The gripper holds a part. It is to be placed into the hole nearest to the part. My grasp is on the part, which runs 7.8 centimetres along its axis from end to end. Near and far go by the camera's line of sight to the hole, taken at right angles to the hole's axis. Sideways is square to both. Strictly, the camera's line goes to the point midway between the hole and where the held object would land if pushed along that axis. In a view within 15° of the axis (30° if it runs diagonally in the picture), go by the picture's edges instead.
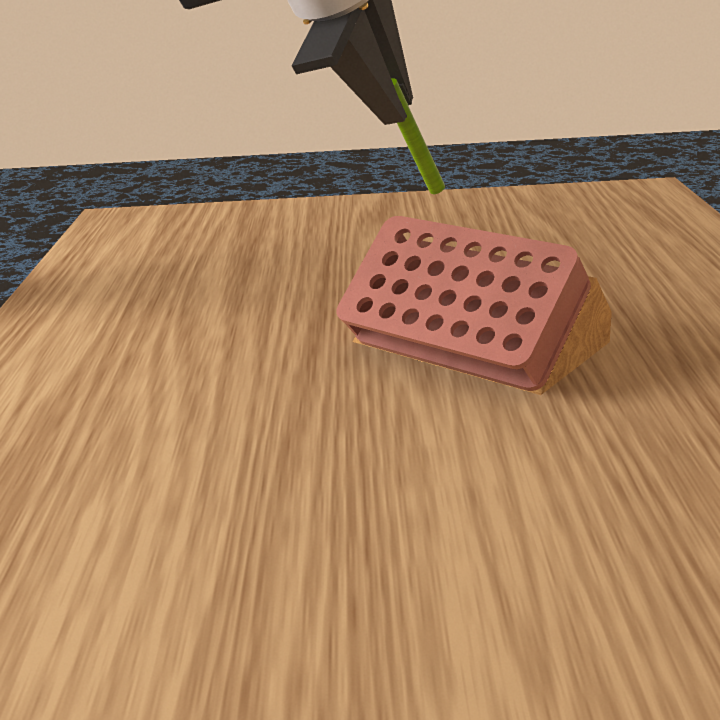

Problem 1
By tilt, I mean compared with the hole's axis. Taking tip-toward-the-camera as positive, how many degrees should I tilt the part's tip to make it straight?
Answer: -9 degrees
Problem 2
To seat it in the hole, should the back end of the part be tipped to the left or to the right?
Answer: left
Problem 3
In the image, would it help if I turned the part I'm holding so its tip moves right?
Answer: Yes
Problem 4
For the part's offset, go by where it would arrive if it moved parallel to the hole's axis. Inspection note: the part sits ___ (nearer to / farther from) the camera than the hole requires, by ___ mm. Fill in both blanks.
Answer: Farther from, 1.4 mm
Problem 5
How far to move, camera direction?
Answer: 1.4 mm toward the camera.
